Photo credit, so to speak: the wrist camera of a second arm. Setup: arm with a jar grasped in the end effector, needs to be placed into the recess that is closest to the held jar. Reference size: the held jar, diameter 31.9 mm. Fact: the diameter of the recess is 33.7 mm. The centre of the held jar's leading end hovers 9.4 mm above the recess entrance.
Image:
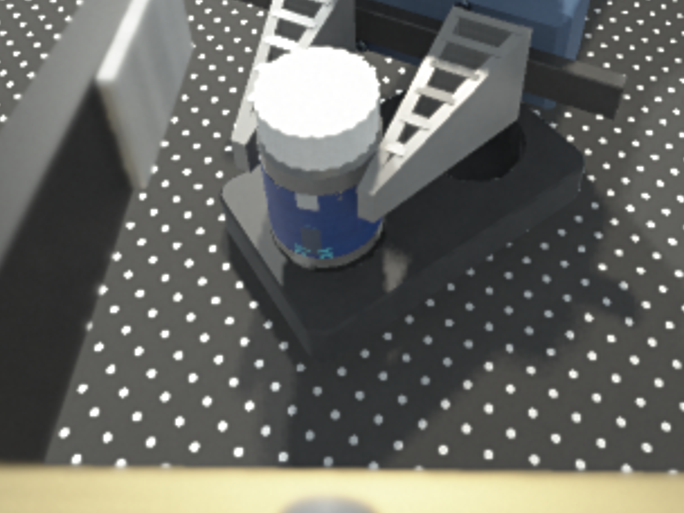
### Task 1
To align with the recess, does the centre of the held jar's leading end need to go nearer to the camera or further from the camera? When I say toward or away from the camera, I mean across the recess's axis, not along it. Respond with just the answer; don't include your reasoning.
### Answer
further
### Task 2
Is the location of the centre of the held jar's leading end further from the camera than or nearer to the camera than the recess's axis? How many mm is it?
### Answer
nearer, 7.4 mm
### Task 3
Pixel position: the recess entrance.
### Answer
[330, 219]
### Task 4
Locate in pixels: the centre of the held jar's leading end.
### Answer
[327, 222]
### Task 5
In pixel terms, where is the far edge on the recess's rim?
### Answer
[327, 175]
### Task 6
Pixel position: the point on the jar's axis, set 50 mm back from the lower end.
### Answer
[317, 100]
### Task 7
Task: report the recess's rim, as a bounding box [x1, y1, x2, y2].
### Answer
[275, 175, 386, 269]
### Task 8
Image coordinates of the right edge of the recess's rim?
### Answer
[386, 213]
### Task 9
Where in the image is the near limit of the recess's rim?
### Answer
[335, 268]
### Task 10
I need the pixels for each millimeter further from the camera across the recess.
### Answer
2.8
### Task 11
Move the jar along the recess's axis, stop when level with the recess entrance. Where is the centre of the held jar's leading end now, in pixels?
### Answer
[329, 241]
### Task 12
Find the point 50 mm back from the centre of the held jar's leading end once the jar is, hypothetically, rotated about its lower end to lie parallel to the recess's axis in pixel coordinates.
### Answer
[317, 100]
